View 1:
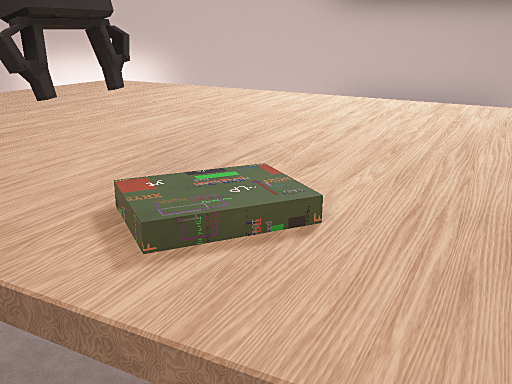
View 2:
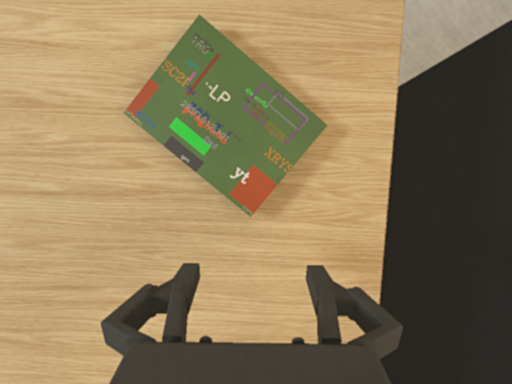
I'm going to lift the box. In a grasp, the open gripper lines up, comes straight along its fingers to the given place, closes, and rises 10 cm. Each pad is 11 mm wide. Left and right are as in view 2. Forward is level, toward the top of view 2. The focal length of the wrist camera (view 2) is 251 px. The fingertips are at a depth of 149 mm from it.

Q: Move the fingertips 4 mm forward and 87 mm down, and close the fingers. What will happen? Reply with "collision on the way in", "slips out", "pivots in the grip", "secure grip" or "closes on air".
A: closes on air

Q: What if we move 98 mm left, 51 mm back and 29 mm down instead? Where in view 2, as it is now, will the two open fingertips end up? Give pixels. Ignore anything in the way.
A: (73, 324) and (161, 325)

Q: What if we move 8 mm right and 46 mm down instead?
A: (222, 247) and (303, 248)

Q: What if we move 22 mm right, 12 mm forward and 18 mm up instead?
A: (234, 261) and (355, 263)

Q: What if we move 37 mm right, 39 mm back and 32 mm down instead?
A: (260, 304) and (346, 305)

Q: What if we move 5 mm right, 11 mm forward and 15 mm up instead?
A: (202, 262) and (321, 263)

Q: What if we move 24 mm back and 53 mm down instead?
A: (214, 273) and (292, 274)

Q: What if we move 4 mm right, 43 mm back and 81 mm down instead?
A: (224, 281) and (291, 282)
